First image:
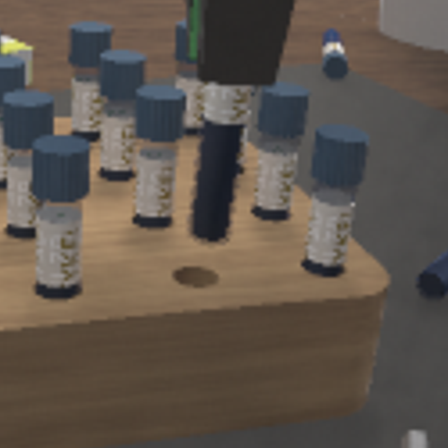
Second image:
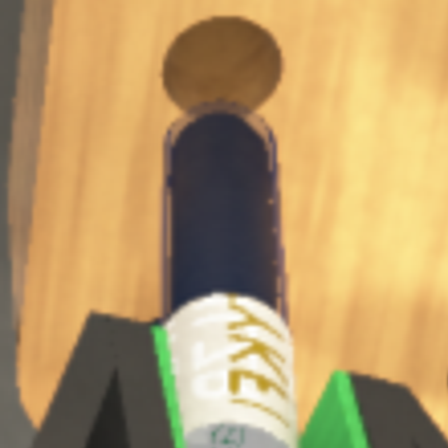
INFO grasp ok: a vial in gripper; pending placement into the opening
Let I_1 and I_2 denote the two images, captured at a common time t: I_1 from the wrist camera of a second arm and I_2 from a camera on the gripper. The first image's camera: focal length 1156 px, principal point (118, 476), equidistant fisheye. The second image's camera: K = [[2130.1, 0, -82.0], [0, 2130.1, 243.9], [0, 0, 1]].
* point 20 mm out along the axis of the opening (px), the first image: (203, 189)
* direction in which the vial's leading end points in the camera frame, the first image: [-0.07, 0.74, 0.67]
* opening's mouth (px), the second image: (222, 69)
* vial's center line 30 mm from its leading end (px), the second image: (225, 371)
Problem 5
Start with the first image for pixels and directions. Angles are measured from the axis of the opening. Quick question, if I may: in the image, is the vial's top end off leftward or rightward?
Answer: It is off 2° rightward.
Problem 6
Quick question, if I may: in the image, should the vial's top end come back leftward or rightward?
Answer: It should come back 2° leftward.
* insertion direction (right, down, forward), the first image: [-0.05, 0.80, 0.60]
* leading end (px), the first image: (208, 236)
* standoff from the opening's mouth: 9.8 mm
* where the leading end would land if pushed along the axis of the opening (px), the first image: (204, 278)
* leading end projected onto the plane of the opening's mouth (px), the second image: (205, 84)
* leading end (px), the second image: (219, 145)
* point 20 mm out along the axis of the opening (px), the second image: (252, 199)
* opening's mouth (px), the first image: (195, 276)
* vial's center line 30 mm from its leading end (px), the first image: (226, 103)
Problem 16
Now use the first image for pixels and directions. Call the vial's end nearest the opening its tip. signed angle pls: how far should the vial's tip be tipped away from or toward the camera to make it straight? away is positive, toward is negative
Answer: -5°
